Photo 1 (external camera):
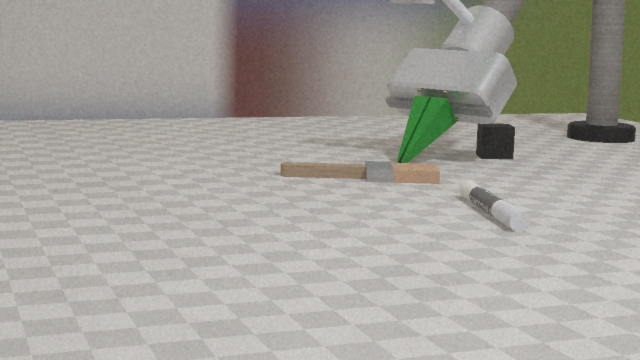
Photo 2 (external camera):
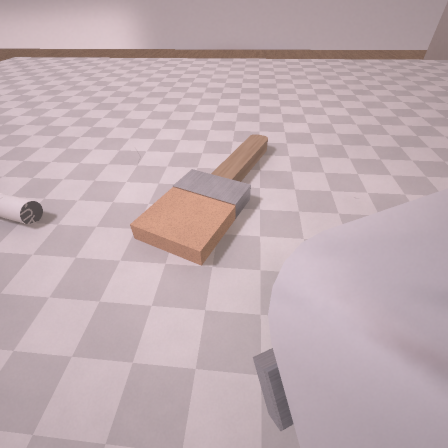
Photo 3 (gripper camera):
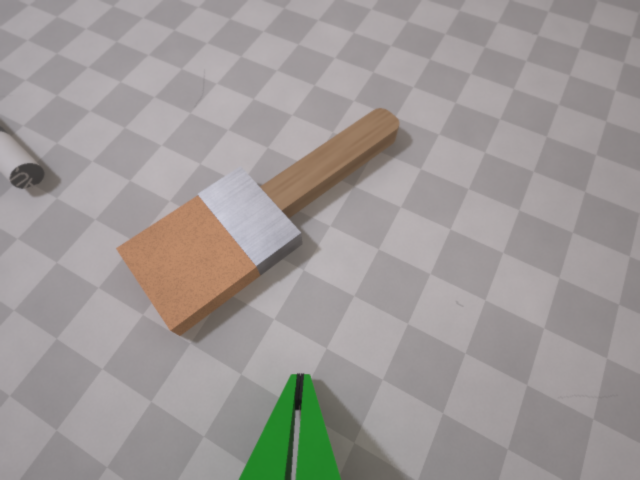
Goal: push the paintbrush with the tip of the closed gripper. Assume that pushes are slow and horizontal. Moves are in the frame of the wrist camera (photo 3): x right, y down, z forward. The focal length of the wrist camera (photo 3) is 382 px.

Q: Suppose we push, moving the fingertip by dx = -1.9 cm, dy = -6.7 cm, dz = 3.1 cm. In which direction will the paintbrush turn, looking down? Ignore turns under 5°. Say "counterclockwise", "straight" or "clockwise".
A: straight
